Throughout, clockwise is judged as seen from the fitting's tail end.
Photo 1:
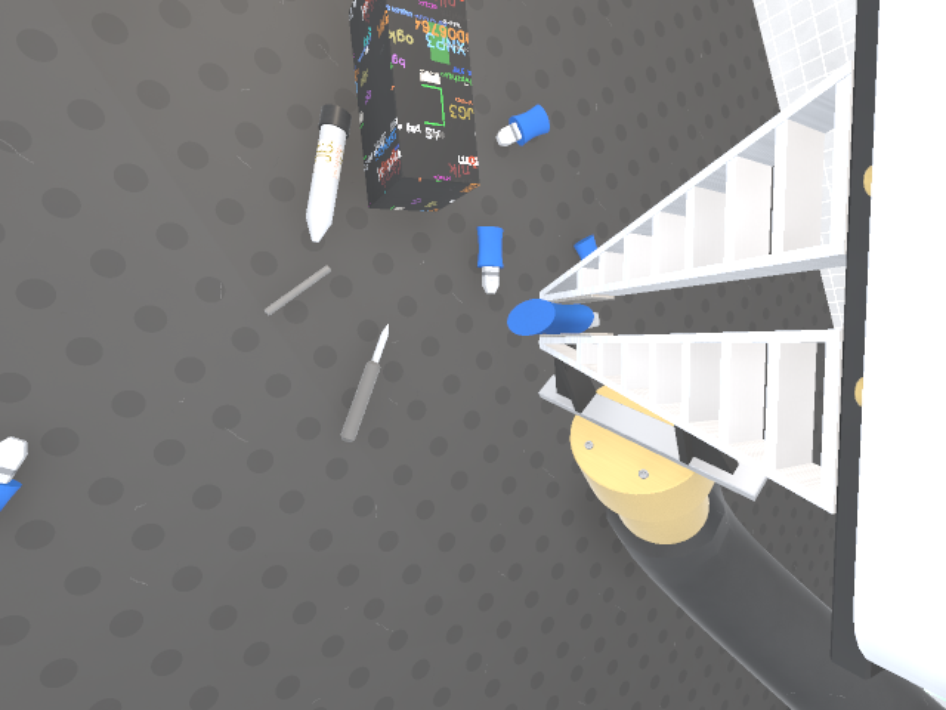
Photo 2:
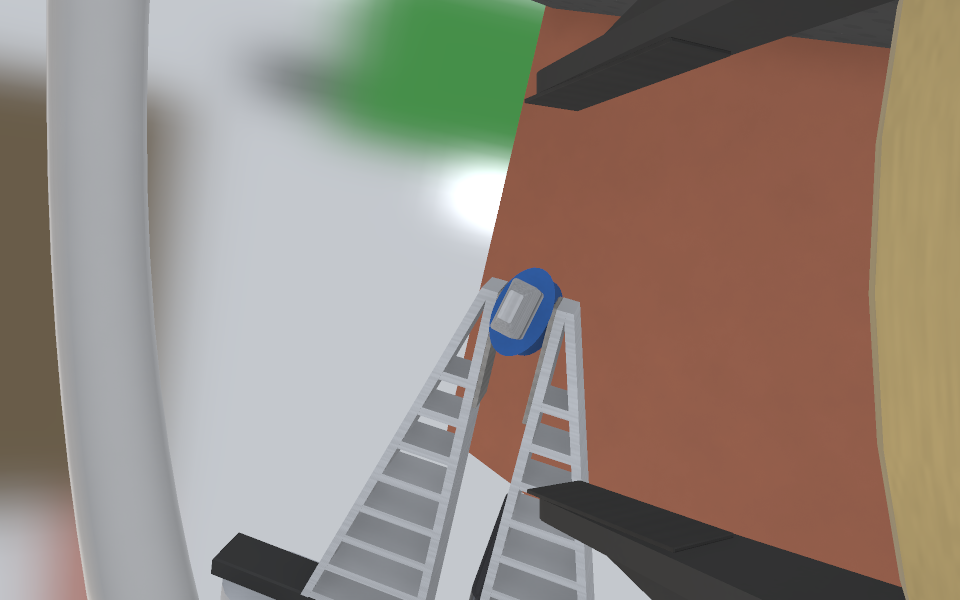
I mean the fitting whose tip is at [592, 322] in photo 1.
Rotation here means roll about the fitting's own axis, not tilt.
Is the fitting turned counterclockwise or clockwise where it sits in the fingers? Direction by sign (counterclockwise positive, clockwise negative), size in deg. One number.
10
